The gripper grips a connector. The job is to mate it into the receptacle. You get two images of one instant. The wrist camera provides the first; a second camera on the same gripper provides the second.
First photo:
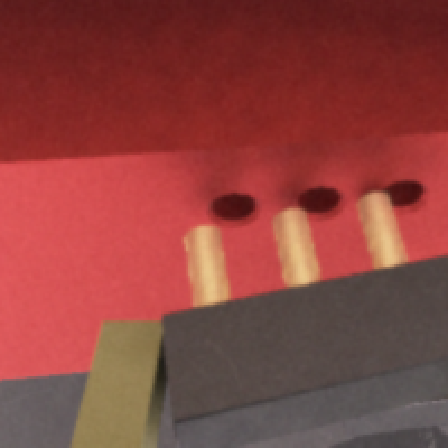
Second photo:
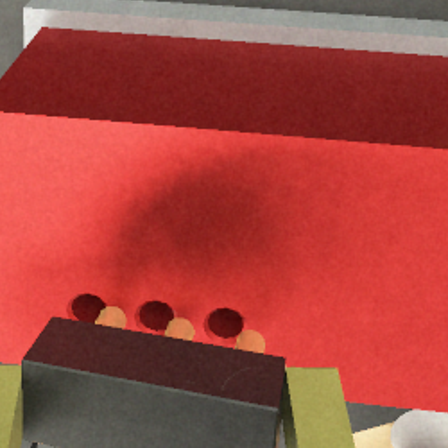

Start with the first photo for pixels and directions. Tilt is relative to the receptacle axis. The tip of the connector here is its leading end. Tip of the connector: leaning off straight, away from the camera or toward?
Toward
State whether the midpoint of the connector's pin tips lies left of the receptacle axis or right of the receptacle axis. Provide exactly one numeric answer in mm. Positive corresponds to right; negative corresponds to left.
-4.5
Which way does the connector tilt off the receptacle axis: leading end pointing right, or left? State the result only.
left
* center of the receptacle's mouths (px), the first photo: (319, 204)
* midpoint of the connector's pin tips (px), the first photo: (289, 218)
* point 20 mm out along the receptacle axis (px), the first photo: (337, 337)
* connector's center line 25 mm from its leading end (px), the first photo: (331, 406)
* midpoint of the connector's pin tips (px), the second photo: (180, 330)
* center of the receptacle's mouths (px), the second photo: (156, 318)
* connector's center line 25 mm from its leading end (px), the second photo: (143, 425)
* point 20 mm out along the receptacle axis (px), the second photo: (139, 407)
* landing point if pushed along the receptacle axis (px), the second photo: (182, 322)
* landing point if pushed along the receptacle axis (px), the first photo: (288, 205)
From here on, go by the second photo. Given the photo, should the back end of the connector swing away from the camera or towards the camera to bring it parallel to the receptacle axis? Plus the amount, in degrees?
away, 8°
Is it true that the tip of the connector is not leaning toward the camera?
Yes
